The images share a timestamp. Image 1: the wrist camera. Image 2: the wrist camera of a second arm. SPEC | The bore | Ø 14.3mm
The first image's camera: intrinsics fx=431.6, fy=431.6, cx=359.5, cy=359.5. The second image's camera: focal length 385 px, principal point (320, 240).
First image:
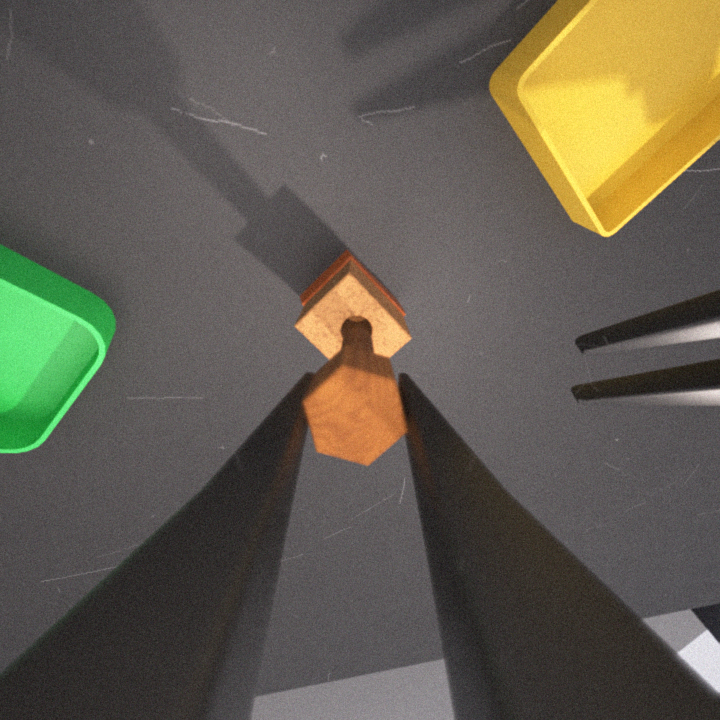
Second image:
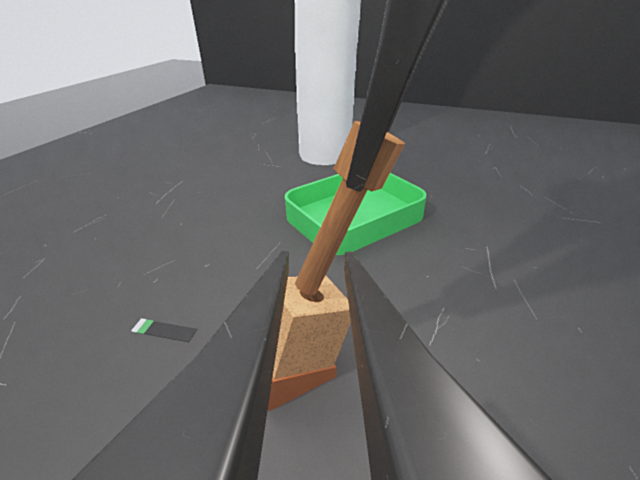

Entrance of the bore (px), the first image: (356, 330)
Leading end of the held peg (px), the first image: (357, 342)
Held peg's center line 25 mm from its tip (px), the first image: (357, 355)
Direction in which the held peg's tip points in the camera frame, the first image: [0.00, -0.23, 0.97]
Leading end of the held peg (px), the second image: (306, 286)
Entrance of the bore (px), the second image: (311, 294)
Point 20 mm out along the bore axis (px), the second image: (322, 264)
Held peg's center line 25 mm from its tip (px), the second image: (323, 249)
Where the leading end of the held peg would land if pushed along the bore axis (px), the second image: (304, 292)
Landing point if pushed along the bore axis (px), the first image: (357, 340)
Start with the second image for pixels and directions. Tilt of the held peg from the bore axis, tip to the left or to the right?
Left
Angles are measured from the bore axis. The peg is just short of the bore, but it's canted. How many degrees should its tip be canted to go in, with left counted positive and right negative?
-7°
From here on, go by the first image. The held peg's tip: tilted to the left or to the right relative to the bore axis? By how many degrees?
0 degrees
